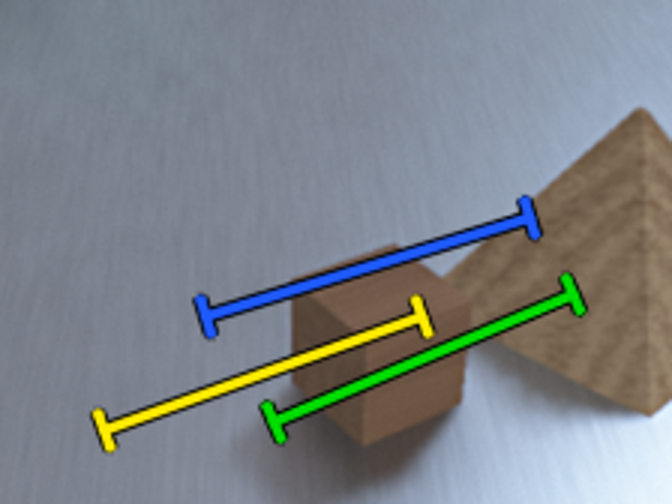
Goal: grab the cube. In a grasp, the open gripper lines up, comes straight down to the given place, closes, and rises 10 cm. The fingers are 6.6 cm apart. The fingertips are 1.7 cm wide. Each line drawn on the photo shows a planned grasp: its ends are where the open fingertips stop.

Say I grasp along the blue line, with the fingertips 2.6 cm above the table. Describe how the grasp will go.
The fingers miss it, and close on air.
